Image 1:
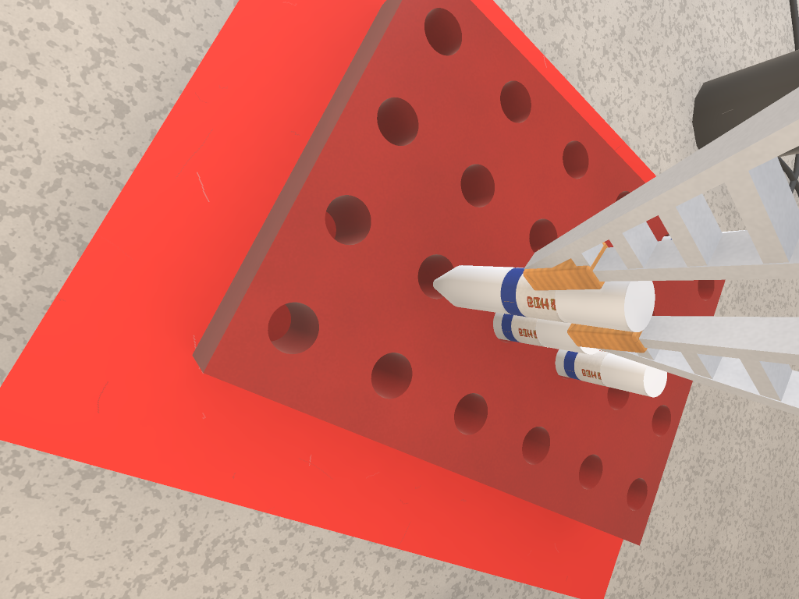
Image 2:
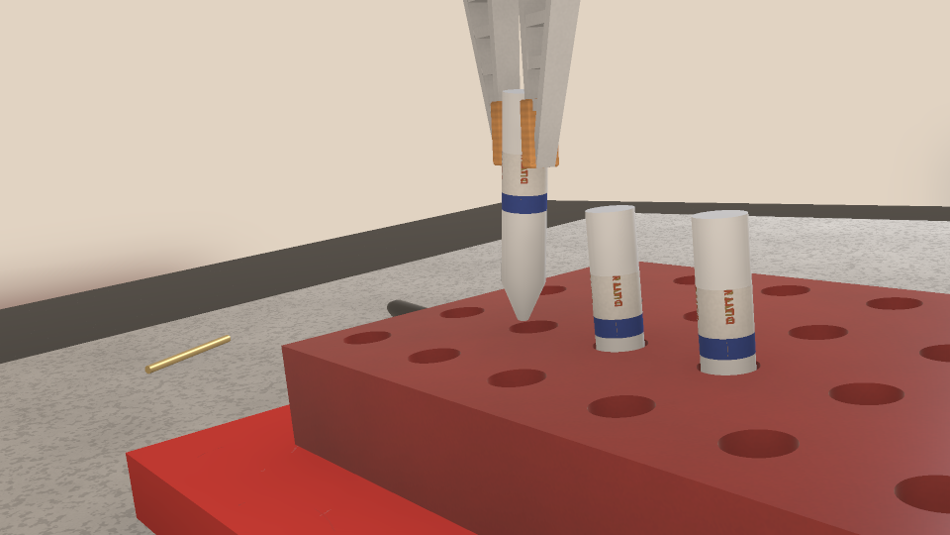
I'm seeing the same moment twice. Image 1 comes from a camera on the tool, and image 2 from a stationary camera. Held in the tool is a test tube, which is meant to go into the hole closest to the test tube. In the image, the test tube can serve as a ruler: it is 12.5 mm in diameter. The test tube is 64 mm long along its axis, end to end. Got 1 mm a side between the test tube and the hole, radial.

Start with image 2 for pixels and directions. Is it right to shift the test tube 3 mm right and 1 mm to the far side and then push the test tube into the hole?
Not yet. Swing the test tube's rear end 6° left and 5° to the far side, pivoting on its tip. Then make that move, and slide it straight in.

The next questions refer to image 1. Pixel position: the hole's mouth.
(437, 276)

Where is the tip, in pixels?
(436, 284)

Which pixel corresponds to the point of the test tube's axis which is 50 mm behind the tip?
(577, 296)

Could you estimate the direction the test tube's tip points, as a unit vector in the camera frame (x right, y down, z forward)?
[-0.59, -0.09, 0.80]

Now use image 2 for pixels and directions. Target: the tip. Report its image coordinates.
(523, 319)

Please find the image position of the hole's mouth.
(533, 326)

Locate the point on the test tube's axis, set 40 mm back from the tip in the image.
(524, 181)

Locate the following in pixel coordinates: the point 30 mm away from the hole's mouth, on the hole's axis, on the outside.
(523, 223)

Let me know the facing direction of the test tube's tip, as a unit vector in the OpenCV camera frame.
[0.00, 0.96, 0.27]

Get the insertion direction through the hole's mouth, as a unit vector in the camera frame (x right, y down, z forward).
[0.10, 0.98, 0.18]

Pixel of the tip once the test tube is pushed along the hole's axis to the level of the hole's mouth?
(523, 328)

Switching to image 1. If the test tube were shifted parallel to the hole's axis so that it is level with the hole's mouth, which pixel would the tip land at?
(431, 284)

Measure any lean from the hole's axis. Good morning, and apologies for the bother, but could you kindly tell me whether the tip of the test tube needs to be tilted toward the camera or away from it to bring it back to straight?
Away

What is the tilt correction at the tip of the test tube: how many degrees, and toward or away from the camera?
8° away from the camera

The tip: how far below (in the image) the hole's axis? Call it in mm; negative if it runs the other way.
+2

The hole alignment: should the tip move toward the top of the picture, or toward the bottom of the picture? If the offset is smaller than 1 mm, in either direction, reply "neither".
Up
